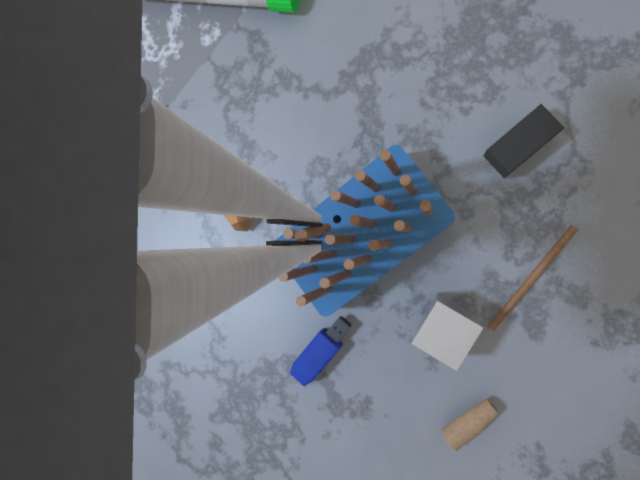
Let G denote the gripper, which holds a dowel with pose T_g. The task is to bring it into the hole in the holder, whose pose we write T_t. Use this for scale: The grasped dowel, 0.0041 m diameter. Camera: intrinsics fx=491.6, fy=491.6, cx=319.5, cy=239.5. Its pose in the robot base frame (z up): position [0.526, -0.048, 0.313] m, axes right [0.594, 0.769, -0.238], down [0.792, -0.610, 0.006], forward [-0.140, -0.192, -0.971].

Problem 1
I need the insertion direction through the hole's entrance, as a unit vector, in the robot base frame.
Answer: [0.00, 0.00, -1.00]

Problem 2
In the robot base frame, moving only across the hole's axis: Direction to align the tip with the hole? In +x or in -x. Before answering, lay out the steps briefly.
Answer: Move right ≈ -0.4 mm, along [0.61, 0.79, 0.00]
Move down in the image ≈ -4.5 mm, along [0.79, -0.61, 0.00]
x: -0.4 × 0.61 + -4.5 × 0.79 = -3.8 mm
Final answer: -x

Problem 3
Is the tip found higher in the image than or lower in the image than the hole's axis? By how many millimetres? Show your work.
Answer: Tip at (326, 227), hole at (337, 219)
Gap along the axis ≈ 23.8 mm
Pushed straight in, it lands at (337, 228)
Its miss has a component of 9.1 px down in the image
Scale that way ≈ 2.03 px/mm
Offset = 9.1 / 2.03 = 4.5 mm
Final answer: Lower, 4.5 mm

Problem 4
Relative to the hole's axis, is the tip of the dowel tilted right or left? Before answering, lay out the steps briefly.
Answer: Tip at (326, 227)
50 mm back along its center line: (308, 233)
If it were straight, that would be at (294, 224)
The difference has a component of 13.7 px right
At about 2.79 px/mm, that's 13.7 / 2.79 = 4.9 mm
Its back end leans asin(4.9 / 50) = 6° that way, so its tip points left
Final answer: Left

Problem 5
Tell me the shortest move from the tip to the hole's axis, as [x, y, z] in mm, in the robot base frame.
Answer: [-3.7, 2.4, 0.0]

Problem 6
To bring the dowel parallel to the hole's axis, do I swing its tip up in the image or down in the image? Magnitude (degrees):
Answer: Down, 3 degrees

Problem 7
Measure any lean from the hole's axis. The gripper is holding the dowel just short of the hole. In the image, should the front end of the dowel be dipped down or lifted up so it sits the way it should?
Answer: down

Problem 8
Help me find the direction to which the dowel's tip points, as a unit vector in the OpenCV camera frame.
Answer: [0.14, -0.07, 0.99]

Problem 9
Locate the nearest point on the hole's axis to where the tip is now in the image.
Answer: (326, 217)
